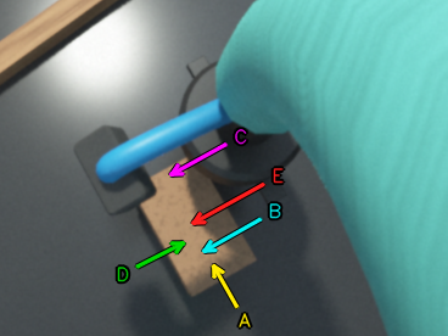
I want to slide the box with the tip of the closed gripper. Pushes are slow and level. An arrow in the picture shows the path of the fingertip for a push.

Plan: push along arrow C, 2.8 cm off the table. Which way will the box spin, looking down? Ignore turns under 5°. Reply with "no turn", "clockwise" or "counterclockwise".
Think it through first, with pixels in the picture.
The push goes from (225, 144) to (171, 174).
In the picture, it goes mostly left.
The center of mass is at (191, 225).
The push's line passes above the center of mass.
Pushing left, above the center of mass, turns it counterclockwise.
Answer: counterclockwise
